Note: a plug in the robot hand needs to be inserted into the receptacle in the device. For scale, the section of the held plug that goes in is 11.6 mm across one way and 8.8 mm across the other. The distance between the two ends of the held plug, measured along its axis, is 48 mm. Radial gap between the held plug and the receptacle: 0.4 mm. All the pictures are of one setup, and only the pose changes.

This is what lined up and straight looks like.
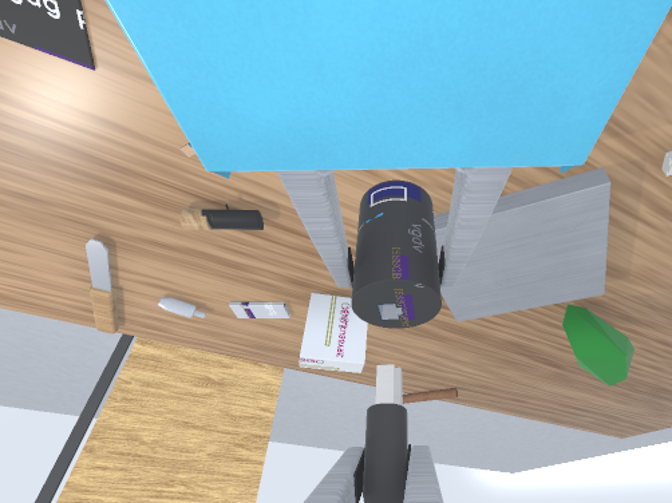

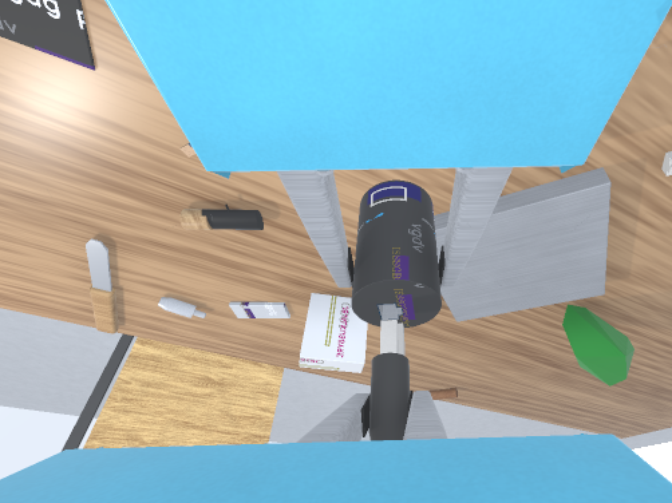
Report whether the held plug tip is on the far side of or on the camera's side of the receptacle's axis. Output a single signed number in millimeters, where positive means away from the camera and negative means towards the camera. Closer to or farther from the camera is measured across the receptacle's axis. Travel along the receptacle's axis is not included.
-1.2
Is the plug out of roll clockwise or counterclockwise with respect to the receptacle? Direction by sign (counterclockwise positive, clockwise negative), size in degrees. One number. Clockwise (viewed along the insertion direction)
0.0
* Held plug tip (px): (390, 326)

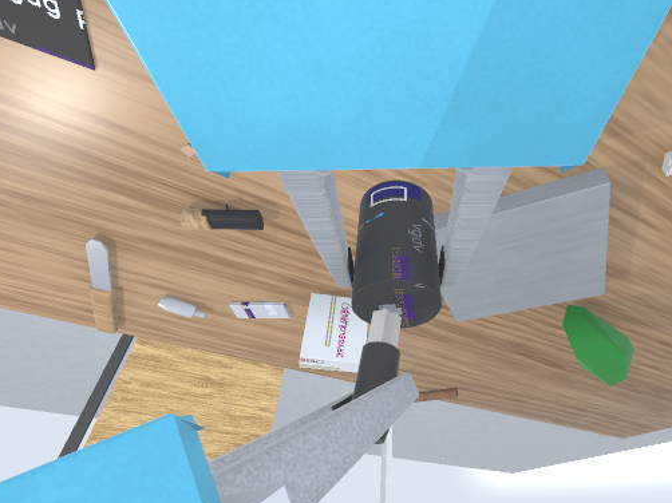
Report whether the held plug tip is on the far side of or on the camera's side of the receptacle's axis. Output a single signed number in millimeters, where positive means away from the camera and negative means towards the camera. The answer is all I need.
-4.6
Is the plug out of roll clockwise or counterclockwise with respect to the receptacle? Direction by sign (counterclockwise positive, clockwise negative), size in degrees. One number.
22.8
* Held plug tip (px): (387, 316)

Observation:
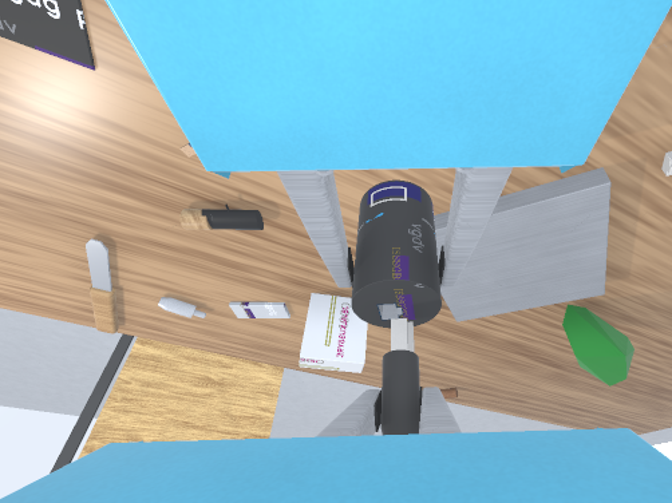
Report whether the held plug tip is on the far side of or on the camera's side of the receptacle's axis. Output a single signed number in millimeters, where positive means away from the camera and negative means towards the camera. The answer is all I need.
2.3
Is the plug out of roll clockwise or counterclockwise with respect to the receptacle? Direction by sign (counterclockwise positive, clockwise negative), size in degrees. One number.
-0.4
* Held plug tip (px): (400, 325)

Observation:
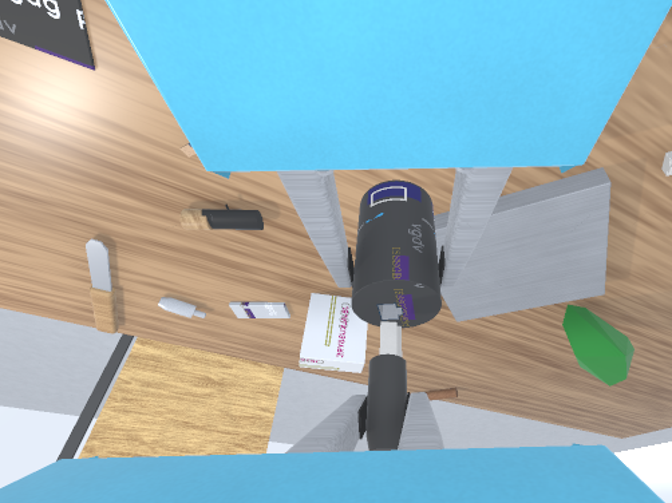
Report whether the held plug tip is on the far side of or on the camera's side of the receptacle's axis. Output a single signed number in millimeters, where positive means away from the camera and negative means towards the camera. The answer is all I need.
0.2
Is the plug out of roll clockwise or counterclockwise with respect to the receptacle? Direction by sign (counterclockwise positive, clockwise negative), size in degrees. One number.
-9.2
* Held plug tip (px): (388, 328)

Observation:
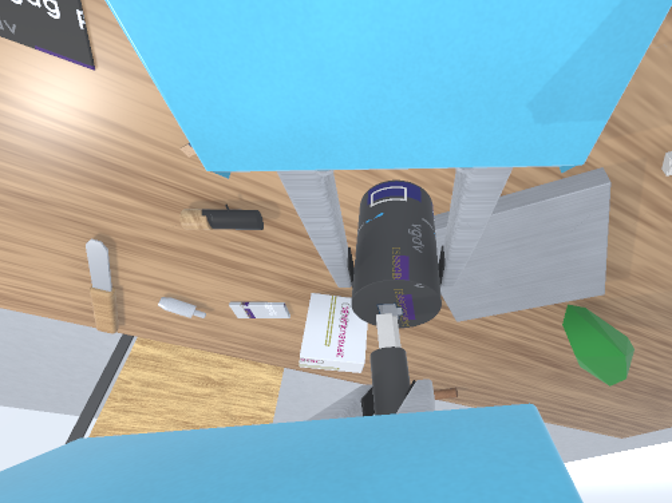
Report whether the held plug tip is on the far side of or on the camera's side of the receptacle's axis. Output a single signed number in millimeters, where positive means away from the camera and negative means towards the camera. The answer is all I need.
-0.1
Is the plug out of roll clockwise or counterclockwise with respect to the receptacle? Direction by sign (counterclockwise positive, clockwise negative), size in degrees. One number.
-6.9
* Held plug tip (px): (384, 319)

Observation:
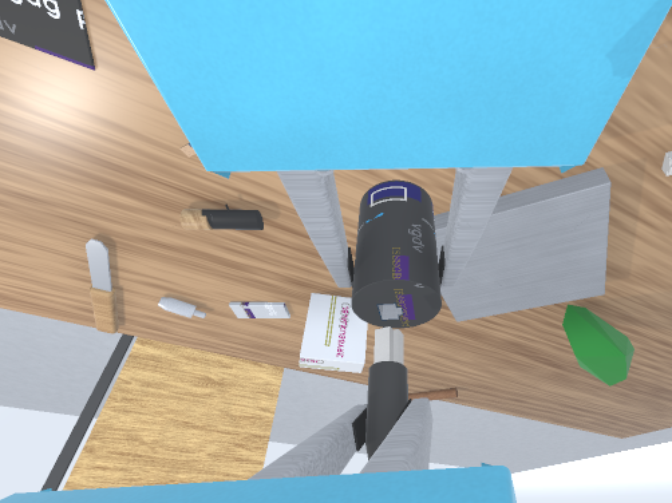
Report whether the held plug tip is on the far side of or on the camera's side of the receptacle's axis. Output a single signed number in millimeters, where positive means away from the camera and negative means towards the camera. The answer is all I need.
-2.0
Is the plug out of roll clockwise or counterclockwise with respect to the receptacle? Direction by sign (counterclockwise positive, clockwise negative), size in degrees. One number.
17.8
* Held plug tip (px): (388, 333)

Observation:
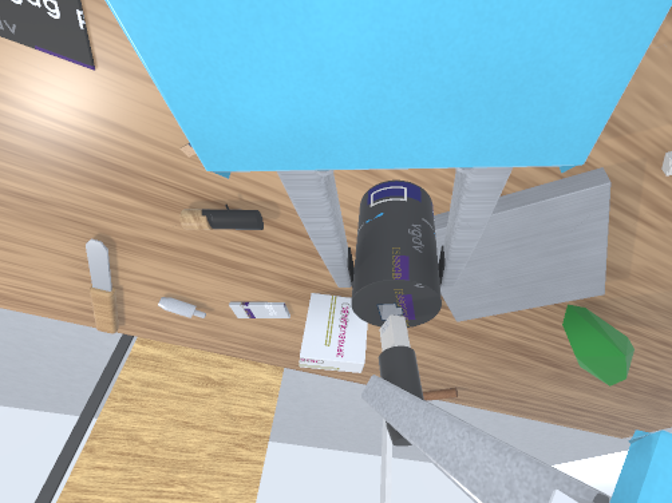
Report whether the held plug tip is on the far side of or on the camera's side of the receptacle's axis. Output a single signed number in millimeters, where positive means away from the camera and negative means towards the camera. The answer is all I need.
0.7
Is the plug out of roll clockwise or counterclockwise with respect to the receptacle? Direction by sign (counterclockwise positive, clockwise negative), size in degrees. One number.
-32.3
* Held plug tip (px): (391, 322)
